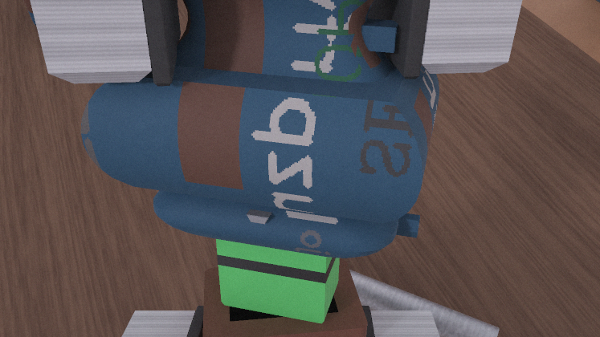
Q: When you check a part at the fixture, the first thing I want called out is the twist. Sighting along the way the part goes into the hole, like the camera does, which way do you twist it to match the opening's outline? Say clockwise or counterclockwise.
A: counterclockwise
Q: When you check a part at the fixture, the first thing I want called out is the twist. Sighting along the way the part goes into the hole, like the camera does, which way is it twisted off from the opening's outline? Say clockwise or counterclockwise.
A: clockwise
